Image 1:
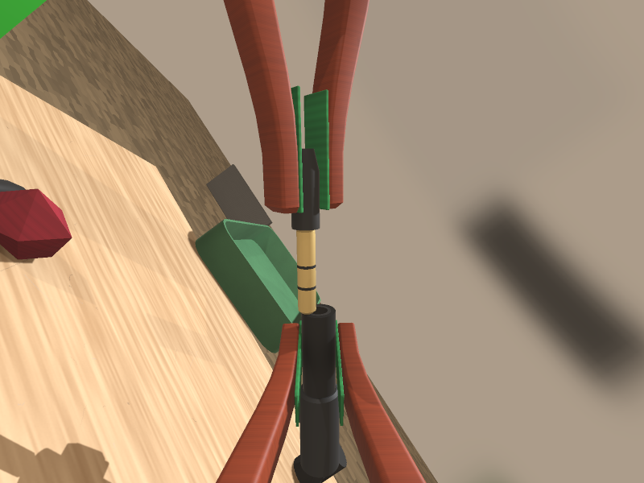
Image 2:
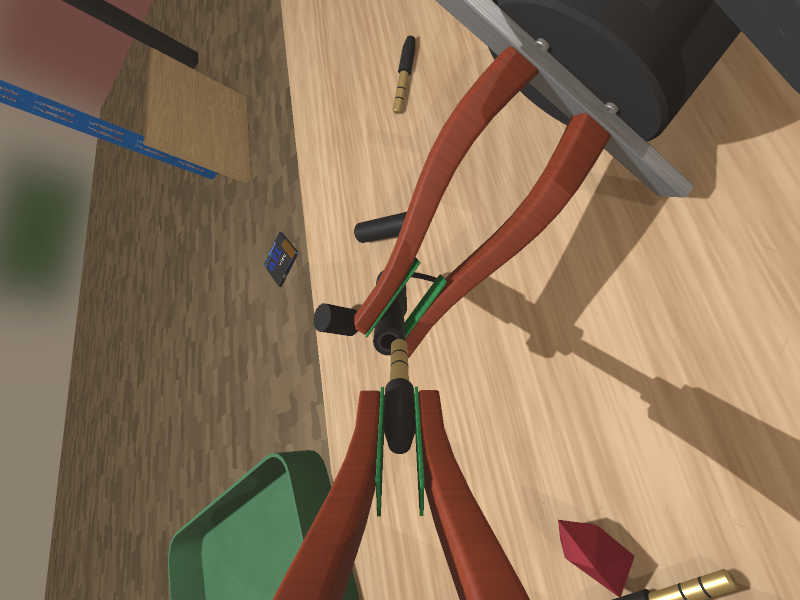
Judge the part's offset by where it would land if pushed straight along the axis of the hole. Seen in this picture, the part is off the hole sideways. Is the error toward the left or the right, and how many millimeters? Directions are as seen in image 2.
Toward the right, 3.9 mm
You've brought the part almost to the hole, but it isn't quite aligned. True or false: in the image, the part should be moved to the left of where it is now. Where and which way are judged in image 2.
True
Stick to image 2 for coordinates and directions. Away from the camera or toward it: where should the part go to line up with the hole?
Toward it
